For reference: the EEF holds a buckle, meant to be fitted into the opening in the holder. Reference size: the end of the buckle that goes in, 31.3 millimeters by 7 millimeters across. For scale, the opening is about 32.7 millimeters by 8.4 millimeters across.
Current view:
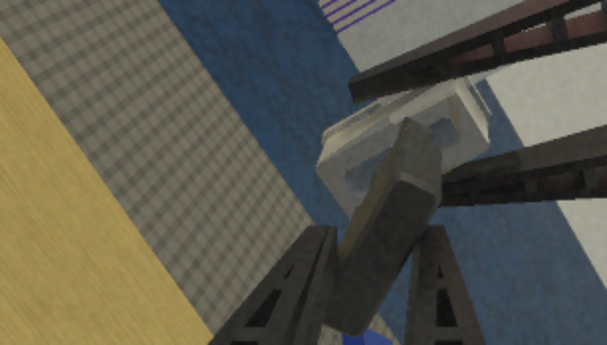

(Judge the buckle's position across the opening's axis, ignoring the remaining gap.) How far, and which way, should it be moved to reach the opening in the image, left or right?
1.8 mm right
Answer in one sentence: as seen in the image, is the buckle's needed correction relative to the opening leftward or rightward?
Its needed correction is rightward.
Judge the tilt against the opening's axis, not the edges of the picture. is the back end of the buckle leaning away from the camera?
no
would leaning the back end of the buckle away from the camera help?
yes
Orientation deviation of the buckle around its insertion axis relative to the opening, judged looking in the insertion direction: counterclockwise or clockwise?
counterclockwise
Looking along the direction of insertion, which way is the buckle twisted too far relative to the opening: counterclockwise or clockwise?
counterclockwise
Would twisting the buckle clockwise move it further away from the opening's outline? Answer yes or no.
No
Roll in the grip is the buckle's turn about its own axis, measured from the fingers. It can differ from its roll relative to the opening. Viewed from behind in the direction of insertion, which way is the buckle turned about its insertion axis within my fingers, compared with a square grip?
Clockwise
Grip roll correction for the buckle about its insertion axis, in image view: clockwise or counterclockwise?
counterclockwise
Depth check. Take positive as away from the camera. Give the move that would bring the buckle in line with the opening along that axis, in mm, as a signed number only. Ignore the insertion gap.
+5.7
